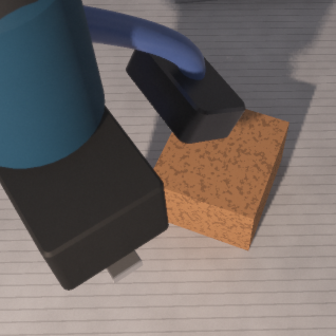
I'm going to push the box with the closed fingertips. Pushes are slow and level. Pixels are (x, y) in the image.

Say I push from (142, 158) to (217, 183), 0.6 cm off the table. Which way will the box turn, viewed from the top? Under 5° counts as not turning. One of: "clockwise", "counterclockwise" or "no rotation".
no rotation
